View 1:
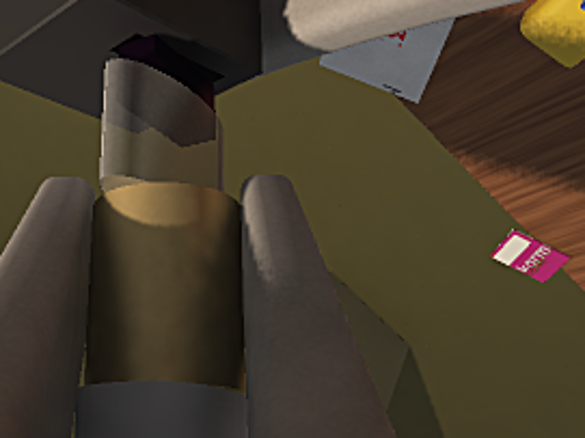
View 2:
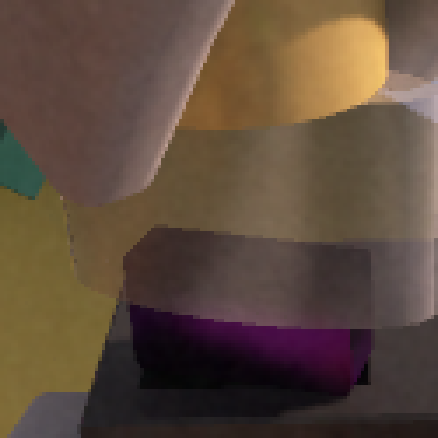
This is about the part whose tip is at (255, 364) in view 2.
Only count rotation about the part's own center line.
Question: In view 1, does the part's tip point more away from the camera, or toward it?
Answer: away

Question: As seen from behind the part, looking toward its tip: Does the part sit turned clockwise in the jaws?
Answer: no

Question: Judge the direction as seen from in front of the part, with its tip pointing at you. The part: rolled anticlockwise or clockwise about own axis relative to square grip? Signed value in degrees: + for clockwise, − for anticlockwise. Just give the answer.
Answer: +28
